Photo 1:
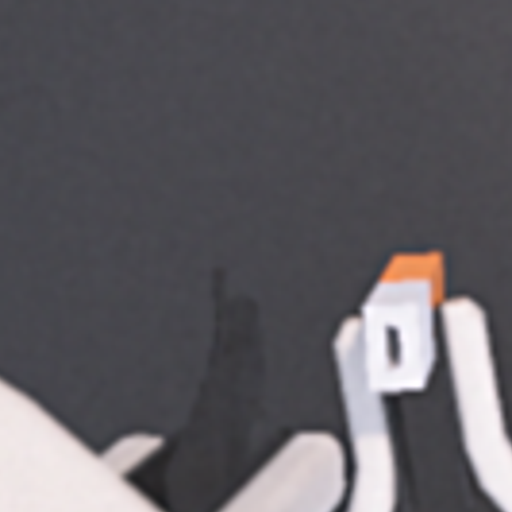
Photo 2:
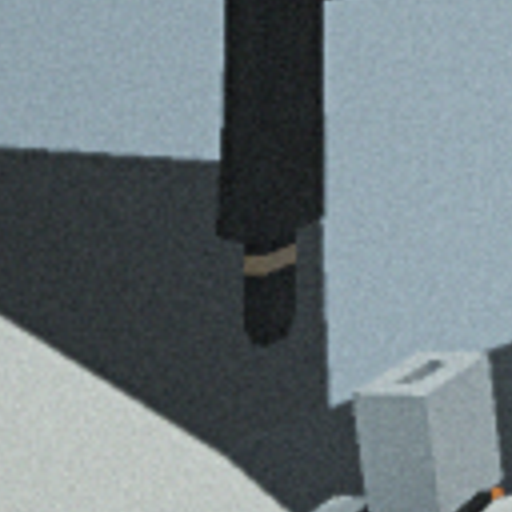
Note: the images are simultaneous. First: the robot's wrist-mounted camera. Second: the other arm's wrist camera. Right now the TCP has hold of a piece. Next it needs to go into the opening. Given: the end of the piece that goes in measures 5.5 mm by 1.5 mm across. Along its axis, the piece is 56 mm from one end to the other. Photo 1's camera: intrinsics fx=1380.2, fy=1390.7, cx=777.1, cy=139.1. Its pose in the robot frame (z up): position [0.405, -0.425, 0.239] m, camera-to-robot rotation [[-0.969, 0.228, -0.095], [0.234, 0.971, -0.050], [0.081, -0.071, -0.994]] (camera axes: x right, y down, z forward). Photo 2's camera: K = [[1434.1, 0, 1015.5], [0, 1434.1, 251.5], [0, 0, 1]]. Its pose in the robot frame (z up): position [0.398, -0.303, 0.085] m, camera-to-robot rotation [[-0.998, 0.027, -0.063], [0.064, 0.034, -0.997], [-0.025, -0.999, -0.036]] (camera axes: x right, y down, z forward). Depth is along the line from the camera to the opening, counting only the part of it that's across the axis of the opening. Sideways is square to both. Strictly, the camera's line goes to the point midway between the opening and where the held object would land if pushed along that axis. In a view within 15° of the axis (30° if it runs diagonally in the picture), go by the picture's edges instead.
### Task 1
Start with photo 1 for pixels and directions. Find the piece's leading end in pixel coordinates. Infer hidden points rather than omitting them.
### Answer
(249, 320)
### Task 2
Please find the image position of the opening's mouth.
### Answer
(393, 347)
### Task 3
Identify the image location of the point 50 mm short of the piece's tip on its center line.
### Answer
(207, 486)
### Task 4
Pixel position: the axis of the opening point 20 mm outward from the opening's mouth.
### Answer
(365, 404)
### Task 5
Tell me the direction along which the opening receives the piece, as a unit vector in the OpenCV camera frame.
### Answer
[-0.13, -0.15, 0.98]
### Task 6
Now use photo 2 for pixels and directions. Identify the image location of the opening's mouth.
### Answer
(422, 372)
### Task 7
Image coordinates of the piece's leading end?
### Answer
(272, 340)
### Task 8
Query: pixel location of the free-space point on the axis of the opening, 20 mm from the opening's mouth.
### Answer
(392, 124)
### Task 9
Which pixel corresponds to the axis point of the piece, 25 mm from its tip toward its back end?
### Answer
(275, 47)
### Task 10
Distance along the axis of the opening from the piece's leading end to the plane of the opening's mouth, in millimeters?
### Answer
0.7 mm
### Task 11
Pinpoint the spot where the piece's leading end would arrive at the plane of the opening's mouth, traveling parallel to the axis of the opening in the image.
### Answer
(273, 348)
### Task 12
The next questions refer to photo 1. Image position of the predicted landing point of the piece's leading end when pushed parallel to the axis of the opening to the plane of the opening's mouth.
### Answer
(250, 318)
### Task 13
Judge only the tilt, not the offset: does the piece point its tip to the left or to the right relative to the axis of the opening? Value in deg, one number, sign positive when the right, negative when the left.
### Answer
-9.6
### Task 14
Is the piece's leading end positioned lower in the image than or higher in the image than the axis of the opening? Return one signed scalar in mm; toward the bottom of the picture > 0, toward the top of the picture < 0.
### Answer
-4.1
